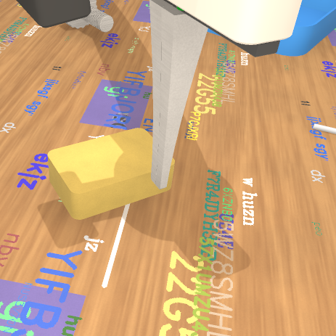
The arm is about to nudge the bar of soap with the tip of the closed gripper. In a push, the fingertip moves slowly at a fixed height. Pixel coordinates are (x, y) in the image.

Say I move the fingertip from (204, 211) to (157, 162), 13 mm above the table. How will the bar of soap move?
It slides, and turns counterclockwise by about 20° (seen from above).
